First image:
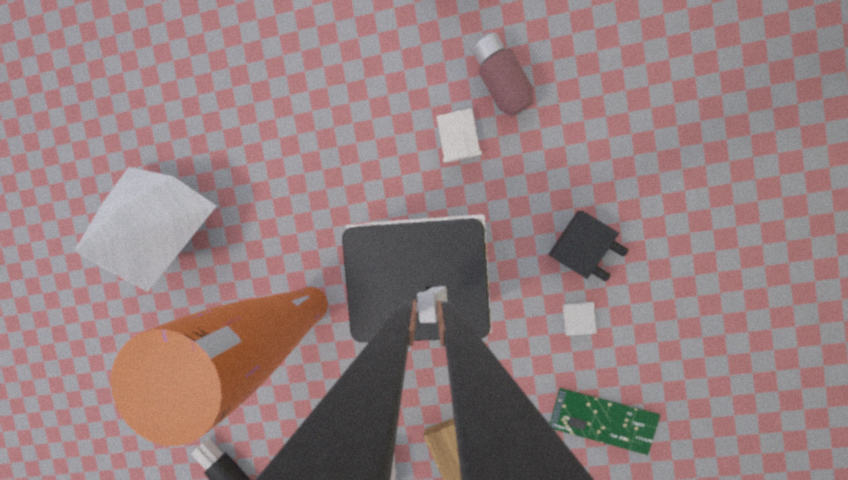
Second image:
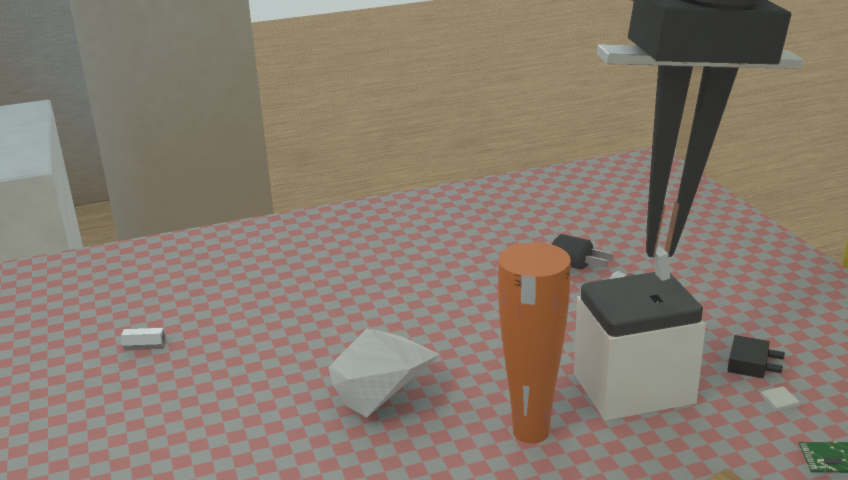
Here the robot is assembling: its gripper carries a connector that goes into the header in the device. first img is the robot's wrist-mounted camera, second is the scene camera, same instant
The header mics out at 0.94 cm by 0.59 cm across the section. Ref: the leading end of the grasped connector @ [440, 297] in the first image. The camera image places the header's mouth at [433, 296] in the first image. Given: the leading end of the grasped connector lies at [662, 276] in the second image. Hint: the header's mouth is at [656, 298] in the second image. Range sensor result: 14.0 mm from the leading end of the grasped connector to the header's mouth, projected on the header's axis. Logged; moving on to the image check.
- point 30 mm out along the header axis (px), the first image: [425, 314]
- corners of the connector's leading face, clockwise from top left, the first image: [432, 286], [446, 286], [448, 308], [435, 309]
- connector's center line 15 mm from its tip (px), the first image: [429, 305]
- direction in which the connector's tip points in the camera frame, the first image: [0.31, -0.08, 0.95]
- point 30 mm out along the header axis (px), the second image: [659, 257]
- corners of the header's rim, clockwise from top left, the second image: [648, 295], [657, 294], [663, 301], [655, 303]
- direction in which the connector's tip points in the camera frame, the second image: [0.23, 0.85, 0.47]
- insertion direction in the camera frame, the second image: [0.04, 0.89, 0.46]
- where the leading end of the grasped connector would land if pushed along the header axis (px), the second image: [661, 295]
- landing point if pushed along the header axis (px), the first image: [443, 290]
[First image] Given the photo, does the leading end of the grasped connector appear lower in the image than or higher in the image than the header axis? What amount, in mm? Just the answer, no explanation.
higher, 2.8 mm
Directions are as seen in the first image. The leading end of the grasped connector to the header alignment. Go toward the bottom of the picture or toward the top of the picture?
down
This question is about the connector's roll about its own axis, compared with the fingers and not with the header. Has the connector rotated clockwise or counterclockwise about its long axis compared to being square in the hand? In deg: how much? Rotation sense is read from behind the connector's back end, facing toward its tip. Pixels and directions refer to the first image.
counterclockwise, 6.3 deg
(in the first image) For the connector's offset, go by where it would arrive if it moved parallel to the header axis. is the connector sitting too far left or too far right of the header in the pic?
too far right
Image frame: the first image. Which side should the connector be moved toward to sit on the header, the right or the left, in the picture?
left
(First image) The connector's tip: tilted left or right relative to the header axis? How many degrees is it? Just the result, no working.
right, 11.0 deg
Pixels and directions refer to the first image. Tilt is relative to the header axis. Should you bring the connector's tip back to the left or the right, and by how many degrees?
The left, 11.0°
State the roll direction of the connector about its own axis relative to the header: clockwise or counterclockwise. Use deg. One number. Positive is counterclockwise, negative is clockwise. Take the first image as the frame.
1.8
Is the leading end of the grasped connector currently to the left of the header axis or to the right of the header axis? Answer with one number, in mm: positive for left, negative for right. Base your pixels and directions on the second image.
-2.9
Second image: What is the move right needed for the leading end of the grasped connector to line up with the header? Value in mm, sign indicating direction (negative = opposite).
-2.9
